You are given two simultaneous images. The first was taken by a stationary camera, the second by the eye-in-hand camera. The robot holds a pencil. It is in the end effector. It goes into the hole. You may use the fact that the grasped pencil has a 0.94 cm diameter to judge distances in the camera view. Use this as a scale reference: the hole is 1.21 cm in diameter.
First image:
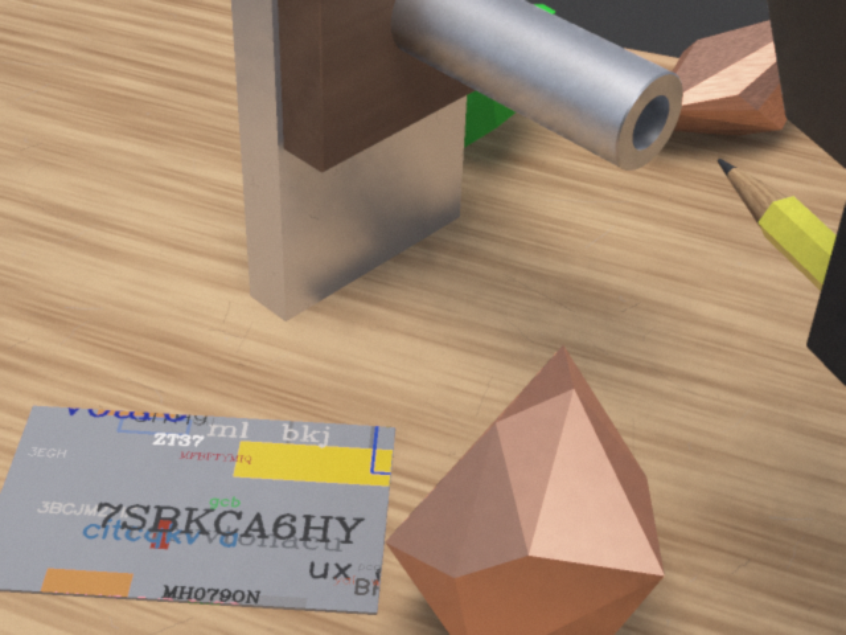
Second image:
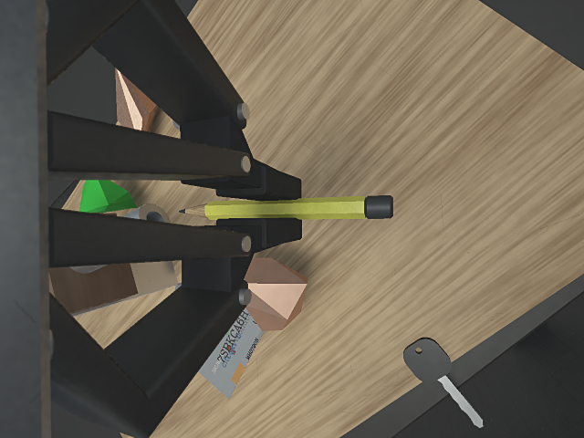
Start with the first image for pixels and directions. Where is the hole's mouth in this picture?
x=651, y=122

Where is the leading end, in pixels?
x=719, y=160

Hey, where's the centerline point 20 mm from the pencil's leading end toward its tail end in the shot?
x=779, y=217

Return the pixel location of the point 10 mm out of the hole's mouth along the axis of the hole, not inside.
x=691, y=143

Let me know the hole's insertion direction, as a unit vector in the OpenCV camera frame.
[-0.71, -0.47, 0.52]

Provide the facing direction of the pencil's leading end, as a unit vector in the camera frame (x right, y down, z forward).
[-0.43, -0.60, 0.67]

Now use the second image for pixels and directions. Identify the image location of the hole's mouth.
x=155, y=221

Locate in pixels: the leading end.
x=179, y=211

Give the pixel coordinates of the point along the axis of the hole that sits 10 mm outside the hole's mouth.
x=168, y=214

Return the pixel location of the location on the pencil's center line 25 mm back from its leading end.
x=218, y=210

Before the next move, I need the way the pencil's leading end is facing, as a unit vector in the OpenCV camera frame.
[-0.93, 0.01, 0.36]

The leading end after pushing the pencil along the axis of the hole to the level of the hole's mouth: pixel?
x=156, y=222

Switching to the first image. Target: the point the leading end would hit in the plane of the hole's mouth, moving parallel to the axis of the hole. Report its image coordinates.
x=648, y=124

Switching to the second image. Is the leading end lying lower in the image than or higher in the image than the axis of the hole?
Lower

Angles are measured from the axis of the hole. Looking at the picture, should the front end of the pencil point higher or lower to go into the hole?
lower

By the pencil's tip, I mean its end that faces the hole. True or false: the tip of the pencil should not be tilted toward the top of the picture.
True

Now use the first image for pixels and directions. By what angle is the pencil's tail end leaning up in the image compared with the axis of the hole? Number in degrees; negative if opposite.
-12

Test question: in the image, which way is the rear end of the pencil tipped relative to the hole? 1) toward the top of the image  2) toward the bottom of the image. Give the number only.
2
